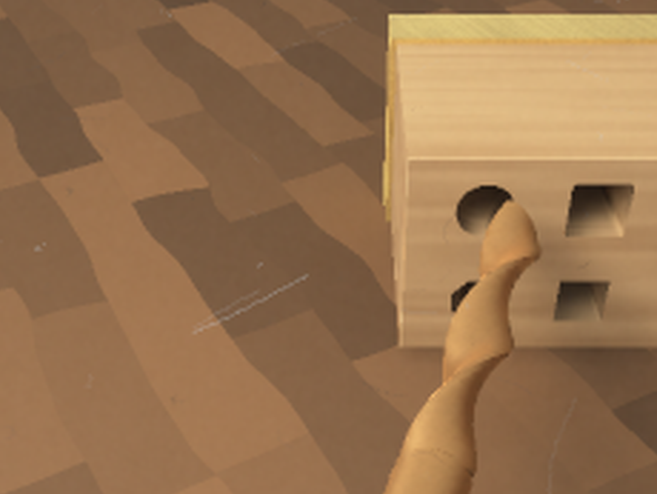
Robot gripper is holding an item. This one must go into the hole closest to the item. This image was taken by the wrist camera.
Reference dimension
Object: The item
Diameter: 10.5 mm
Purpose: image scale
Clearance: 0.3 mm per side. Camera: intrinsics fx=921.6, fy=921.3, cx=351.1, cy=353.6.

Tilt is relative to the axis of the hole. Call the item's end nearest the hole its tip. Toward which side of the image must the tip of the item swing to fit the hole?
Left

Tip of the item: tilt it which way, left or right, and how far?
18° to the left
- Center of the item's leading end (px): (520, 224)
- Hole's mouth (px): (485, 211)
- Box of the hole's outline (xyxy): [456, 185, 515, 236]
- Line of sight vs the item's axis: 33°
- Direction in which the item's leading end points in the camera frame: [0.31, -0.63, 0.71]
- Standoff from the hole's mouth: 6.9 mm
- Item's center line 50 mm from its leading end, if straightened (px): (570, 416)
